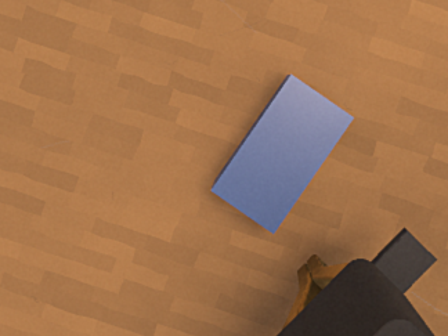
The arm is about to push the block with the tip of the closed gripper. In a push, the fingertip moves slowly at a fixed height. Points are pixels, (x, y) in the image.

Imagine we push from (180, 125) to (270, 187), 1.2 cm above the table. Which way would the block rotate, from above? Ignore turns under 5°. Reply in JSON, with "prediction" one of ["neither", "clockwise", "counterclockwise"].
{"prediction": "counterclockwise"}
